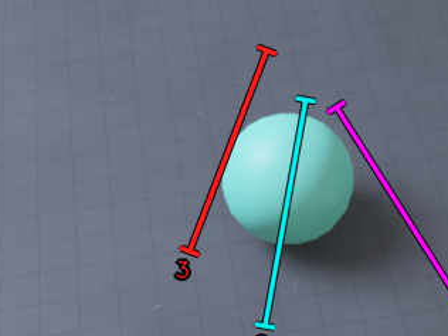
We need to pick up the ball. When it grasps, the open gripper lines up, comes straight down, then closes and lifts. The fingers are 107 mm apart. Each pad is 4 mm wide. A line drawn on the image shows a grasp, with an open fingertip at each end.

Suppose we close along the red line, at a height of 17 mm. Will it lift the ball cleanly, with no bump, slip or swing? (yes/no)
no
